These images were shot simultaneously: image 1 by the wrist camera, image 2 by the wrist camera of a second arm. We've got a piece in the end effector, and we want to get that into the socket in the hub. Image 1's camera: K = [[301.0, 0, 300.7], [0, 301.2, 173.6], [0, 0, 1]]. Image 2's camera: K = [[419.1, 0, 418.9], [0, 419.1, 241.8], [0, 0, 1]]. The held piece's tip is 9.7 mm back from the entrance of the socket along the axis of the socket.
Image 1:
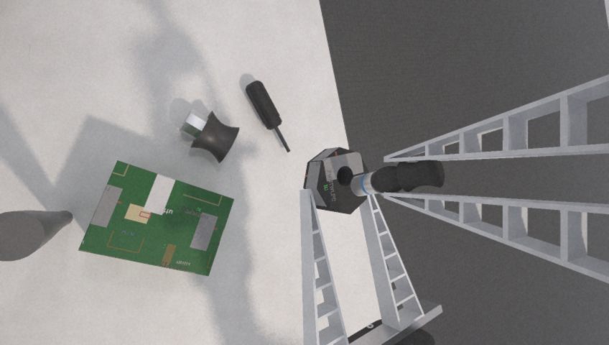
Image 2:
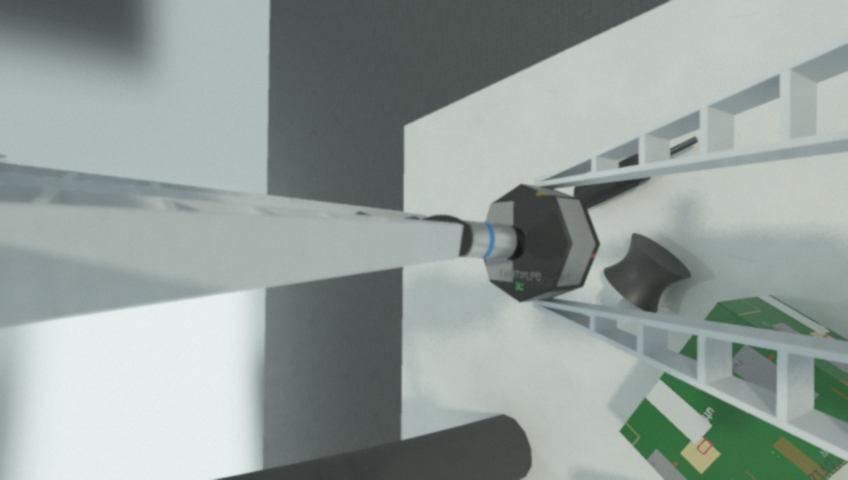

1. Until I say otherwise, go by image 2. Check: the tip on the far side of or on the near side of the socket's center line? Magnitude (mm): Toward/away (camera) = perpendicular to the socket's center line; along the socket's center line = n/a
5.8 mm to the near side
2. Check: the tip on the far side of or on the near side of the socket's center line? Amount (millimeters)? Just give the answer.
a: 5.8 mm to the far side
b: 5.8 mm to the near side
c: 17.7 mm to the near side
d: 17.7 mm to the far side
b
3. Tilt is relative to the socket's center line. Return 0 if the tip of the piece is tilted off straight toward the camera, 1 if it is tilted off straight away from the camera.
0
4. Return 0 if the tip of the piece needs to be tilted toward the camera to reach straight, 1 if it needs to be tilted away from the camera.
1
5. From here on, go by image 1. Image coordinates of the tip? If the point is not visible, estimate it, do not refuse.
(358, 186)
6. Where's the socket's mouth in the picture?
(345, 176)
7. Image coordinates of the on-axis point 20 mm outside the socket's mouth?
(368, 176)
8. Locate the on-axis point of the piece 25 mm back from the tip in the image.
(391, 179)
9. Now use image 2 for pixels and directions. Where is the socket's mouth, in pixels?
(512, 243)
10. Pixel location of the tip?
(505, 241)
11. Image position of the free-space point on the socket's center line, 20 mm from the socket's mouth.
(469, 242)
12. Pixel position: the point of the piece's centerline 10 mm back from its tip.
(480, 239)
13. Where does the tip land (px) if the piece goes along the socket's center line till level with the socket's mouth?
(525, 241)
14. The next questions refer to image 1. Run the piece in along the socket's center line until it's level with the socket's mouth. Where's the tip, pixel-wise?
(347, 185)
